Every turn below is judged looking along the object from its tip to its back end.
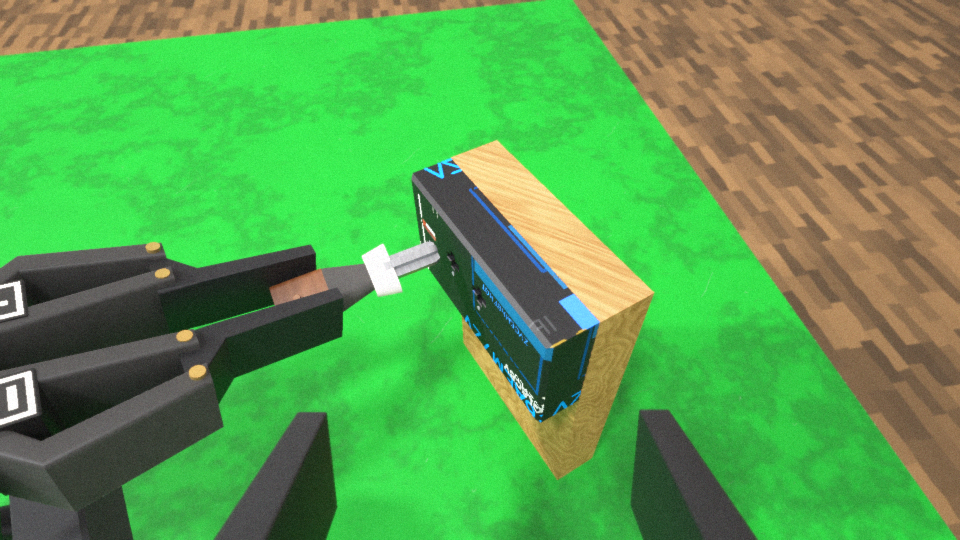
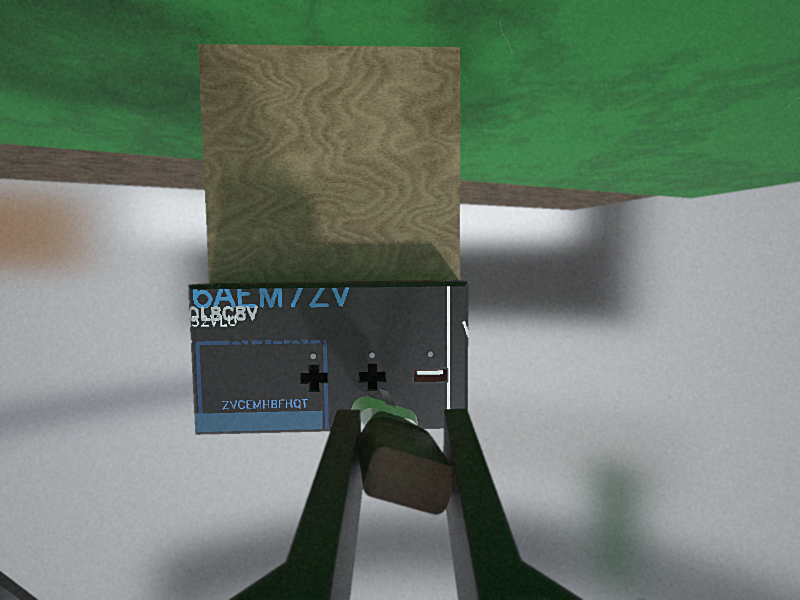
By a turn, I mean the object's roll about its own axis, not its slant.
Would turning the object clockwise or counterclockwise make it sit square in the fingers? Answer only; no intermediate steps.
Clockwise

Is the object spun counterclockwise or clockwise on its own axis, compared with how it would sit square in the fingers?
Counterclockwise
